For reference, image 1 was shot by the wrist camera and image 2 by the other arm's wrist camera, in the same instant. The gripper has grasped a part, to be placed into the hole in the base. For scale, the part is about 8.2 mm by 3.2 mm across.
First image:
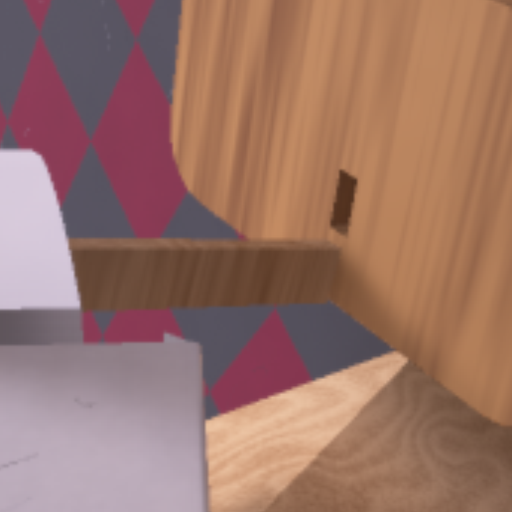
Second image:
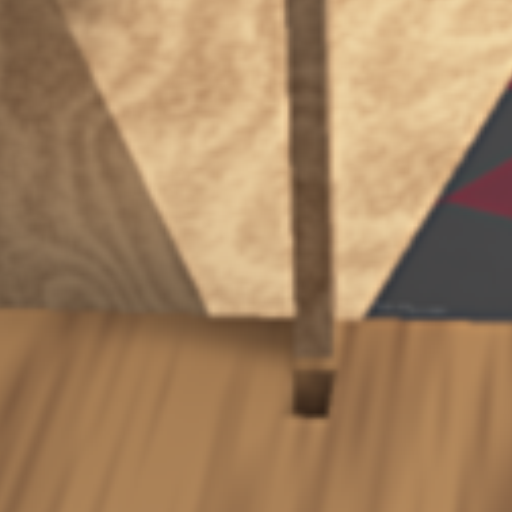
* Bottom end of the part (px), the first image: (328, 271)
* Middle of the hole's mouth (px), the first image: (343, 203)
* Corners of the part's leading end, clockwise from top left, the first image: (329, 239), (343, 248), (327, 302), (313, 293)
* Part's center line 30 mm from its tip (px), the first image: (148, 274)
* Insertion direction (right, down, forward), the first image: [0.84, -0.18, 0.51]
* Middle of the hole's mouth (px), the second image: (309, 393)
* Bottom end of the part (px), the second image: (316, 331)
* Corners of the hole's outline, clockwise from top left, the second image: (292, 369), (336, 370), (327, 418), (281, 416)
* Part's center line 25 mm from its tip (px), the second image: (309, 81)
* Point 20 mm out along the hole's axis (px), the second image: (307, 170)
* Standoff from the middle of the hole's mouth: 0.8 mm
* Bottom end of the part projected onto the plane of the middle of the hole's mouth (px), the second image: (316, 340)
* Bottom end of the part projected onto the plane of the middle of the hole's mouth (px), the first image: (332, 270)
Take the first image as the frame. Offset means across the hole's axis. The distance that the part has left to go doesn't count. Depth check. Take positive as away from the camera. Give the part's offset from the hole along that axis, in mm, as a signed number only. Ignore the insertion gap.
+5.1
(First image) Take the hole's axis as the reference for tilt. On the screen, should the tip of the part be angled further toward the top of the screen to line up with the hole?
Yes
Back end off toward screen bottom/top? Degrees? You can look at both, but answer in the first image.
Toward screen top, 8°
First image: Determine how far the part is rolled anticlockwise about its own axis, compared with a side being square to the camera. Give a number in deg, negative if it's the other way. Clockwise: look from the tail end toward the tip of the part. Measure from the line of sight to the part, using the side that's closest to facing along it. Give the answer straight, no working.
-24
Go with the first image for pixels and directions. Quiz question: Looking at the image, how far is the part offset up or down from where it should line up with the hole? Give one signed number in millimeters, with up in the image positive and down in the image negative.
-8.8 mm
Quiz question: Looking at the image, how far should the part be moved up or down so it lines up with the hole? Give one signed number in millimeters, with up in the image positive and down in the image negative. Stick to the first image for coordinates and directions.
+8.8 mm
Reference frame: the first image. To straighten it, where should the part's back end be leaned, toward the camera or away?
It should be leaned away from the camera.
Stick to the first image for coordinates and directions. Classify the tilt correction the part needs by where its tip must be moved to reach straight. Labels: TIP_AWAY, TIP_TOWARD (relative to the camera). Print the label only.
TIP_TOWARD
